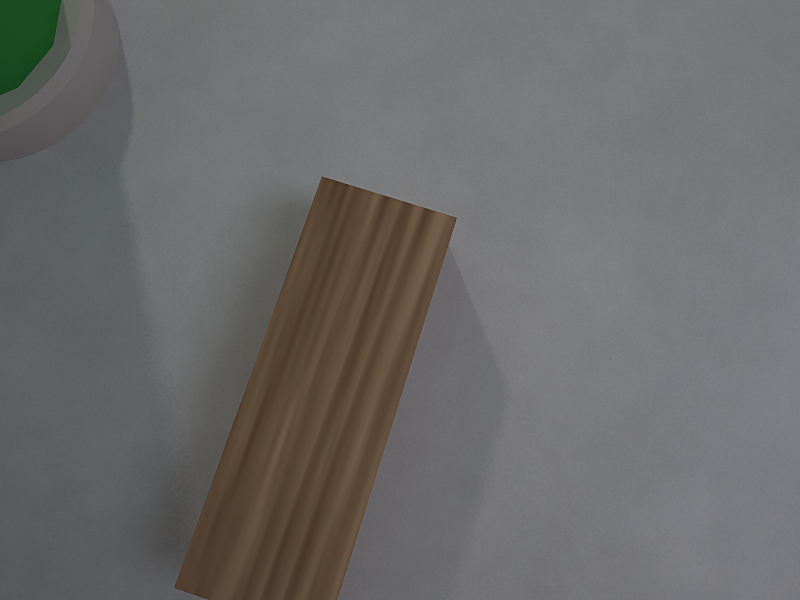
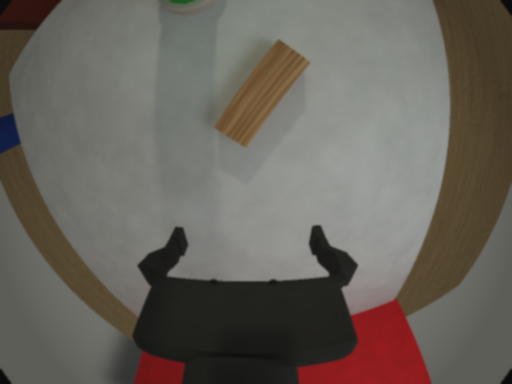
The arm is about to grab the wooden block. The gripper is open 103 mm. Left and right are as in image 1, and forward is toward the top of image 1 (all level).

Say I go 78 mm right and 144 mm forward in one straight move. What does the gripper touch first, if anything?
Nothing
